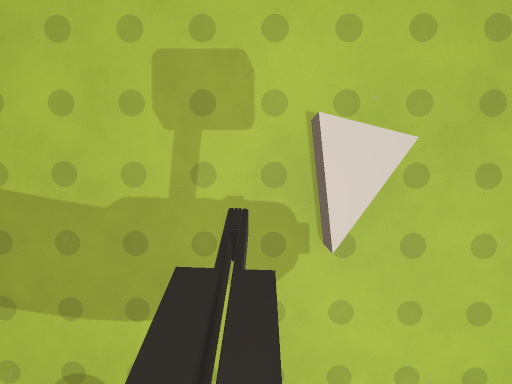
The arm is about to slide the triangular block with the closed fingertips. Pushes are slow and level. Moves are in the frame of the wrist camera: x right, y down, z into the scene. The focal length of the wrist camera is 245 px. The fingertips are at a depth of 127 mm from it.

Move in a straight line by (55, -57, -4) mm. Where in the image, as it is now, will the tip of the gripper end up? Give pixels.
(347, 110)

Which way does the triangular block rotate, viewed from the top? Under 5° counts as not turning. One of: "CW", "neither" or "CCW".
CW

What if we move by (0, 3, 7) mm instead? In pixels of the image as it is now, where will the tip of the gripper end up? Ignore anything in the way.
(239, 226)
